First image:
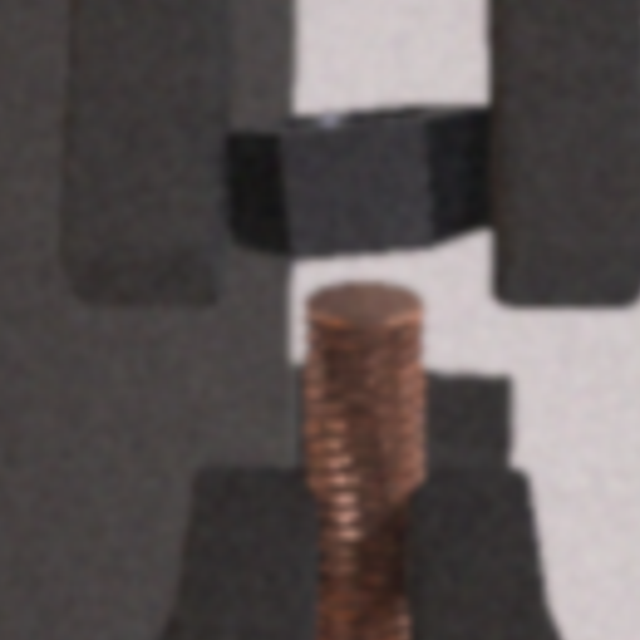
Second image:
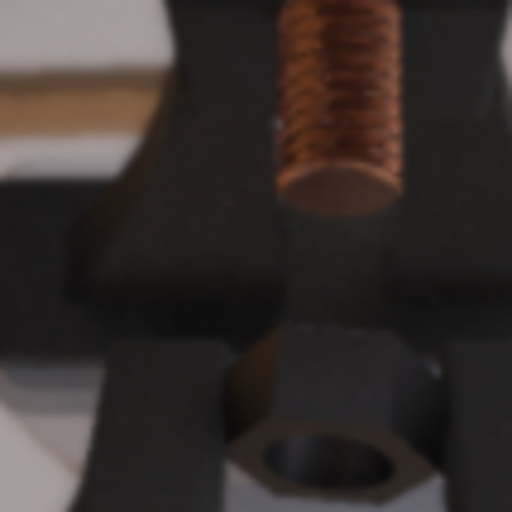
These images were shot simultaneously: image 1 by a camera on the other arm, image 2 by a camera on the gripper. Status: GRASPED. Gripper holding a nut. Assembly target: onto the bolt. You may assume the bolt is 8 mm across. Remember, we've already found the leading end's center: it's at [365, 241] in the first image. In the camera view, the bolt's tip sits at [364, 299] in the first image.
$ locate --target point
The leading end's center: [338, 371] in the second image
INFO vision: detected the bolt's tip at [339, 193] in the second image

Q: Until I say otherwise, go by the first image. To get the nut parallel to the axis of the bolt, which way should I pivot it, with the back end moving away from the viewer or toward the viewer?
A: Toward
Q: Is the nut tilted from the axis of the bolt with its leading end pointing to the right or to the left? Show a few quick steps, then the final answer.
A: Leading end at [365, 241]
10 mm back along its center line: [347, 57]
If it were straight, that would be at [365, 60]
The difference has a component of 18.5 px to the left
At about 18.63 px/mm, that's 18.5 / 18.63 = 1.0 mm
Its back end leans asin(1.0 / 10) = 6° that way, so its leading end points to the right
=> Right
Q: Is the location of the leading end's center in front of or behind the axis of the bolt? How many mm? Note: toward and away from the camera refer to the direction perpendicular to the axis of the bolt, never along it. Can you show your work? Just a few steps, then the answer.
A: The first image: leading end at [365, 241], bolt at [364, 299]
The second image: leading end at [338, 371], bolt at [339, 193]
Let g be the gap along the axis, d the offset away from the first image's camera, and s the offset to the right in the first image
s ≈ 0.0 mm
In the first image it looks 3.2 mm out along the axis: 0.94 g + 0.33 d = 3.2
In the second image it looks 11.9 mm out along the axis: 0.92 g - 0.39 d = 11.9
Solving: g = 7.7 mm, d = -12.3 mm
=> 12.3 mm in front
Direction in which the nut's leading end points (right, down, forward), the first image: [0.09, 0.96, 0.27]
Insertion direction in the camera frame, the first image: [-0.01, 0.90, 0.43]
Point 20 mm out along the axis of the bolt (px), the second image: [338, 509]
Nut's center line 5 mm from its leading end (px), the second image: [331, 438]
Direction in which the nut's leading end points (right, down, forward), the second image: [0.10, -0.89, 0.45]
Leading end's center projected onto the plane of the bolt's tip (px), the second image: [338, 263]
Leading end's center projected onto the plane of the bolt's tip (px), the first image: [364, 370]
